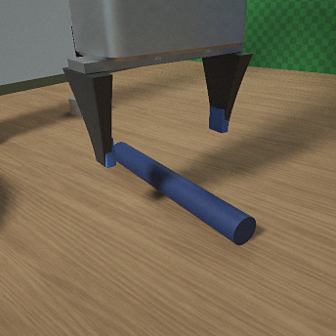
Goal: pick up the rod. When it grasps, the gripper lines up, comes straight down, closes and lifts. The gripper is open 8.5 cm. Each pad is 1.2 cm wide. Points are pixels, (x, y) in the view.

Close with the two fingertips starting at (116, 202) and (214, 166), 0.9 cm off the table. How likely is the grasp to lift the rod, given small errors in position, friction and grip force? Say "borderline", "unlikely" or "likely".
likely
